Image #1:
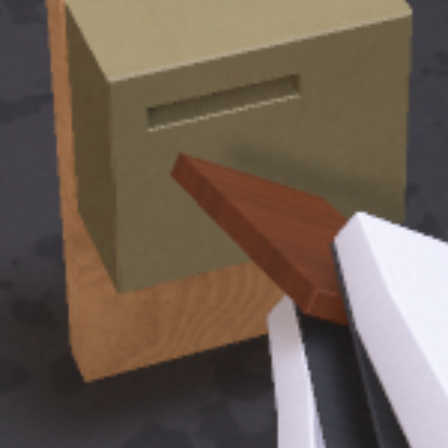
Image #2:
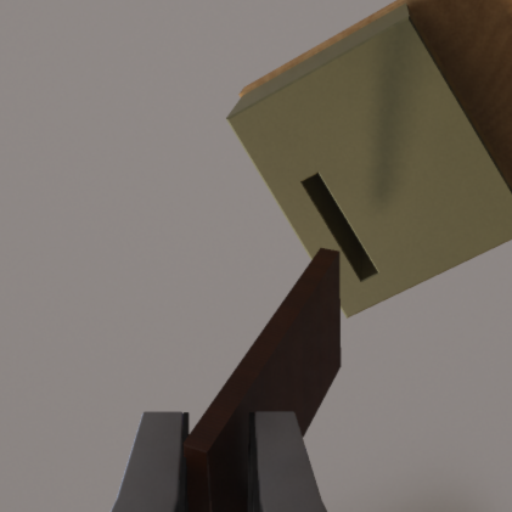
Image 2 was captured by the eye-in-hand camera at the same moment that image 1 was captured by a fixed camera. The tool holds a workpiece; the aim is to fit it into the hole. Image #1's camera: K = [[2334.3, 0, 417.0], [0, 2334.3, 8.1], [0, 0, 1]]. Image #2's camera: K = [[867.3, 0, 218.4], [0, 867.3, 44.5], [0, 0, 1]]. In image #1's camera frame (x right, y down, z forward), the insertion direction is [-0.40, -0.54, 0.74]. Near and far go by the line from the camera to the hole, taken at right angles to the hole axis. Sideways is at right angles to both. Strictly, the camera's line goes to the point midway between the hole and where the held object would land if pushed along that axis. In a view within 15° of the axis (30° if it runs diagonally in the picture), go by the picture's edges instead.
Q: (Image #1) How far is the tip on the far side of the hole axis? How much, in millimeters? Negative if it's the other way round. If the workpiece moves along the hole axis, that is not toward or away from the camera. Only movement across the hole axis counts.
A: -5.2
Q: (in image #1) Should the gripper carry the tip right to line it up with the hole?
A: Yes
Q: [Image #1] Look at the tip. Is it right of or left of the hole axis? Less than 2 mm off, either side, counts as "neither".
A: Left
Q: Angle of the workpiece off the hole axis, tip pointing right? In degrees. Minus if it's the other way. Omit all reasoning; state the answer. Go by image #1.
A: -8
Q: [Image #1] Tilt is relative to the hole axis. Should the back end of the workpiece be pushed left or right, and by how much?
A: Left, 8°
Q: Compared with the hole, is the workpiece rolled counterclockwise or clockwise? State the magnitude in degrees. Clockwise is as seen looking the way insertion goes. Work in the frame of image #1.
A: 31° clockwise
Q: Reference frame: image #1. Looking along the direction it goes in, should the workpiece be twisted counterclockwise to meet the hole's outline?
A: Yes.
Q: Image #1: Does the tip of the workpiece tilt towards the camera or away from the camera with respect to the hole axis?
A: Away
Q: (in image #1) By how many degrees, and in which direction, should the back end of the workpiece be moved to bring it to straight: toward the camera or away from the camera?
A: 16°, away from the camera
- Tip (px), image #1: (246, 185)
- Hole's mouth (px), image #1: (224, 102)
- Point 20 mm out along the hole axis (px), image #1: (269, 178)
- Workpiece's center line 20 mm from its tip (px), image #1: (296, 233)
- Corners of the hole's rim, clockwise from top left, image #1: (147, 109), (298, 74), (298, 95), (148, 130)
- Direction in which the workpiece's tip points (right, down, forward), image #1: [-0.41, -0.27, 0.87]
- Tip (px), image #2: (331, 307)
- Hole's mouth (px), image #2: (340, 227)
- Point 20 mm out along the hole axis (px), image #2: (334, 266)
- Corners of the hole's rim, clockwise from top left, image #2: (301, 181), (318, 172), (378, 272), (361, 281)
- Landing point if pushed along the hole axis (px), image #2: (338, 255)
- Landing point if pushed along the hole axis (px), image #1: (192, 91)
